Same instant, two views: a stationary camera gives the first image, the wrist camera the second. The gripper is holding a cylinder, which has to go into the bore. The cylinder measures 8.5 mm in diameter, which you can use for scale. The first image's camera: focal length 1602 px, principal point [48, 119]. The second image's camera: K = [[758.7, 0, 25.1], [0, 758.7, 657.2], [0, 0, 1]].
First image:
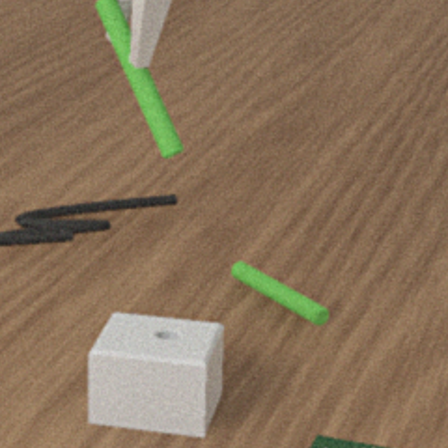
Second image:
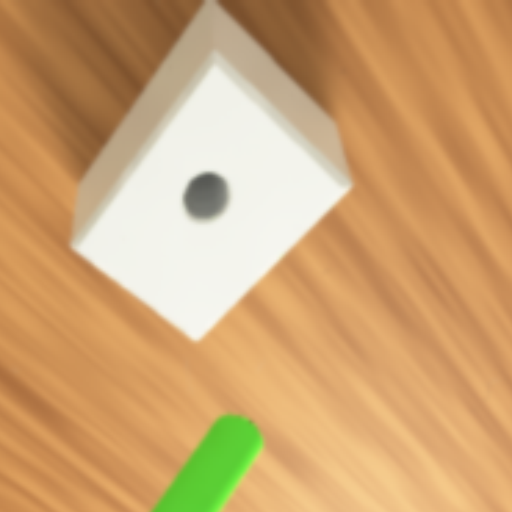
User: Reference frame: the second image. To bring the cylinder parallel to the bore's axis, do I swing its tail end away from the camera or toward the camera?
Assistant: Toward
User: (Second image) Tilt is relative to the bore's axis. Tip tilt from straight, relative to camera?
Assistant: 8.3° toward the camera.
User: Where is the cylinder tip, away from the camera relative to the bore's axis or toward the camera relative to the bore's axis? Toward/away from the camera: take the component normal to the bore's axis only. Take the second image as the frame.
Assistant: Away
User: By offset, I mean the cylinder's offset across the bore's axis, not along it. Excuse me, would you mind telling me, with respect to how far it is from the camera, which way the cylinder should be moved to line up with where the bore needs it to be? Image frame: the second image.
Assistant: Nearer the camera
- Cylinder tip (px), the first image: [174, 155]
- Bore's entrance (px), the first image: [168, 334]
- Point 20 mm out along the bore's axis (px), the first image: [169, 286]
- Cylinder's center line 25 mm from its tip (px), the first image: [147, 94]
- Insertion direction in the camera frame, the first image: [0.00, 0.96, 0.28]
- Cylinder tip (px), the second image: [241, 430]
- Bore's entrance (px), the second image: [205, 197]
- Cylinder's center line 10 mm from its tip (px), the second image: [208, 478]
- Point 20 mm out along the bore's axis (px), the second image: [208, 247]
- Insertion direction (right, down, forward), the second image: [0.11, -0.82, 0.56]
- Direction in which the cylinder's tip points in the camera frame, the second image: [0.57, -0.79, 0.22]
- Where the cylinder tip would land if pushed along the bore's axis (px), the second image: [222, 200]
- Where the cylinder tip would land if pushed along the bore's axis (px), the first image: [170, 337]
